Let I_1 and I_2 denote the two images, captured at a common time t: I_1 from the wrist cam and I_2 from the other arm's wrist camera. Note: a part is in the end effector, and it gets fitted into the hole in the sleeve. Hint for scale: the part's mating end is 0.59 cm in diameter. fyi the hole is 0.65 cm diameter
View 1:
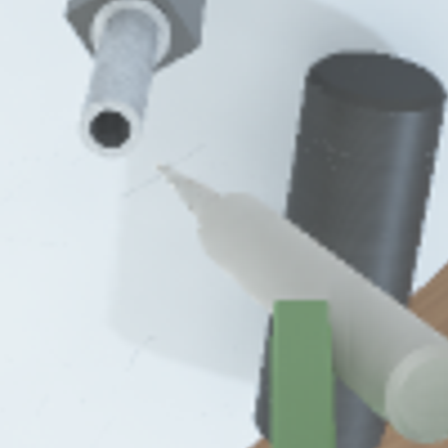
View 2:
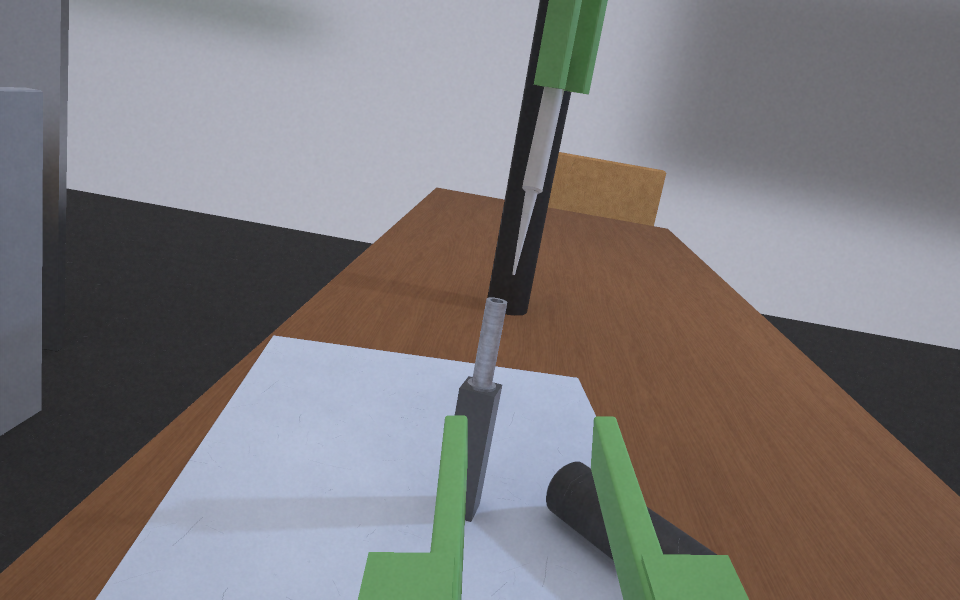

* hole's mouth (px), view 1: (110, 129)
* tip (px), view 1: (157, 164)
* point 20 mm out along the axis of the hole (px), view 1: (98, 183)
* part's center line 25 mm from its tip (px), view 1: (200, 200)
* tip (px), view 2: (513, 274)
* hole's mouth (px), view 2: (496, 300)
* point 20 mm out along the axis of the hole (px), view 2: (504, 259)
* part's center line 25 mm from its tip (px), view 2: (524, 223)
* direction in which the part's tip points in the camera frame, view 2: [-0.22, 0.97, -0.09]
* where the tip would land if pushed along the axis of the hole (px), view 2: (508, 299)
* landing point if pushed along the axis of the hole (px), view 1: (162, 131)
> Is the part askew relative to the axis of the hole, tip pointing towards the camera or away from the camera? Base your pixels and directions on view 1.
away
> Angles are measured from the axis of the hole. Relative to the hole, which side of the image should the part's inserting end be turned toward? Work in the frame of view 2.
Right
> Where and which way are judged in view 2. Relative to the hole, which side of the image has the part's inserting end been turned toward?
Left
